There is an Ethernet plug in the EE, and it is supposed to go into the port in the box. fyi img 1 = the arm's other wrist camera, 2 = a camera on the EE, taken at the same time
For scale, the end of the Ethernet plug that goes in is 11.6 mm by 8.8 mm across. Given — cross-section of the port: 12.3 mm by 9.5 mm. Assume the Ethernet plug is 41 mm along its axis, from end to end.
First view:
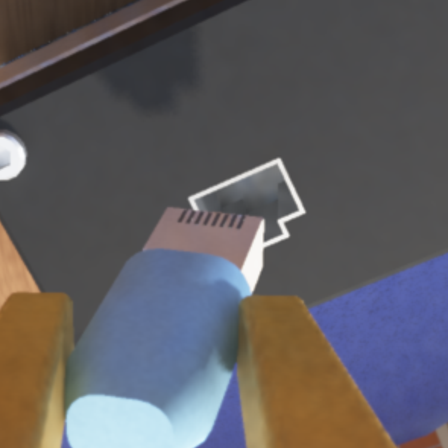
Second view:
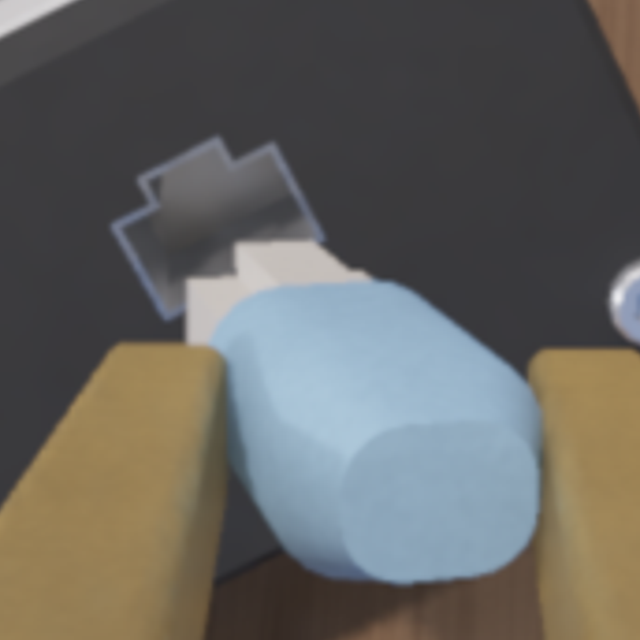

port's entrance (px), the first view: [246, 205]
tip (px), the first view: [215, 236]
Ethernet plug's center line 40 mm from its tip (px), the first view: [122, 429]
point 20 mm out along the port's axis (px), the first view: [241, 263]
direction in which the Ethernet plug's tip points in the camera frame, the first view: [0.21, -0.46, 0.86]
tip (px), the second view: [274, 323]
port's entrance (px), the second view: [218, 232]
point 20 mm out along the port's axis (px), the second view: [224, 314]
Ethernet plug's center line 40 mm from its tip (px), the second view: [436, 496]
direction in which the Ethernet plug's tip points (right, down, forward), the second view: [-0.29, -0.20, 0.93]
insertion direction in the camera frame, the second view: [-0.14, -0.30, 0.95]
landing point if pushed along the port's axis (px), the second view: [265, 255]
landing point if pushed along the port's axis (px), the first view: [221, 190]
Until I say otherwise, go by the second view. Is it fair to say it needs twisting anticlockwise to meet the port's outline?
Yes
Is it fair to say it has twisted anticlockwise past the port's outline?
No
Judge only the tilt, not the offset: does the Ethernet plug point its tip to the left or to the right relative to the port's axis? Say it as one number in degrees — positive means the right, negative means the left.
-9
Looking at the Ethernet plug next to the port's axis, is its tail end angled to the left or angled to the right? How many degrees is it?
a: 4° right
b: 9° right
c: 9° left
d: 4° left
b
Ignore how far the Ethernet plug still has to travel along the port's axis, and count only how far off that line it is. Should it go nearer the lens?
Yes
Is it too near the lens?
No
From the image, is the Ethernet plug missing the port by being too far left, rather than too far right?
No
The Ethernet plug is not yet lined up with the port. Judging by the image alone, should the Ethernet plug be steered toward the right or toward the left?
Toward the left
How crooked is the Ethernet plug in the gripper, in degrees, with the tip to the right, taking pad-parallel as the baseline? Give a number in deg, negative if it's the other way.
-14
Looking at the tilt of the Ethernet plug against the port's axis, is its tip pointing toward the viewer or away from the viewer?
away
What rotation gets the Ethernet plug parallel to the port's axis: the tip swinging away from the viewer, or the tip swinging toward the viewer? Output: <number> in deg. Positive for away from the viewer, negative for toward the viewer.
-4
